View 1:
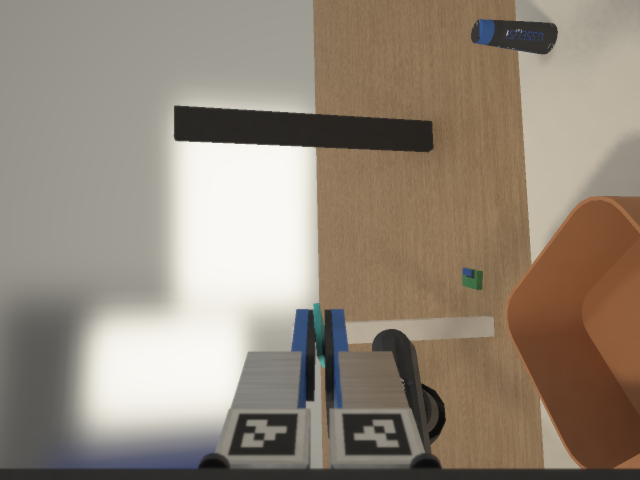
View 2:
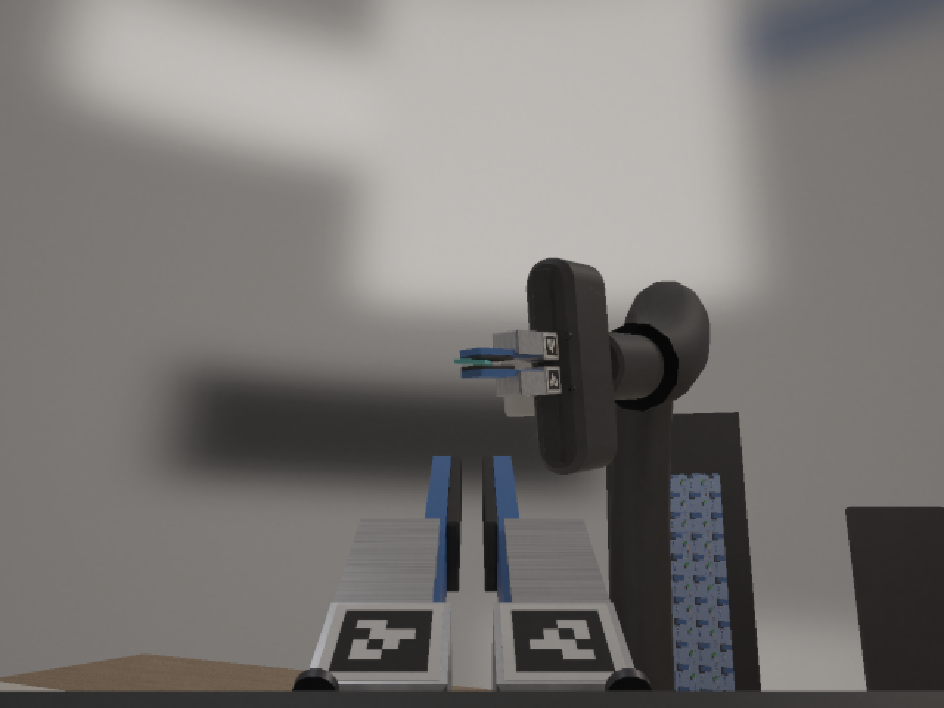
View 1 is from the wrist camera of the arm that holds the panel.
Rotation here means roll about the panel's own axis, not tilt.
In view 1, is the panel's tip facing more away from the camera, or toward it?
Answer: away
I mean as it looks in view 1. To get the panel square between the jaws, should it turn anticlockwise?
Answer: no
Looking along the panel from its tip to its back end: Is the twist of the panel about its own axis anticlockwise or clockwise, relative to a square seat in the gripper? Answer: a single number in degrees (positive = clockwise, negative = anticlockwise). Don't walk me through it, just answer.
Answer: 4.3
